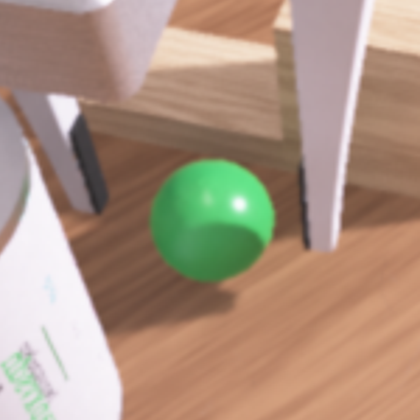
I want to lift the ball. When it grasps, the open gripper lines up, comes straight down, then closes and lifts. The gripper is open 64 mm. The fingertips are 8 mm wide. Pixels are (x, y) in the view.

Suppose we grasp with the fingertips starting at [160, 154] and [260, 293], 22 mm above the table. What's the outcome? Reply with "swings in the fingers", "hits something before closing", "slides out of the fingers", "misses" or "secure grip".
secure grip
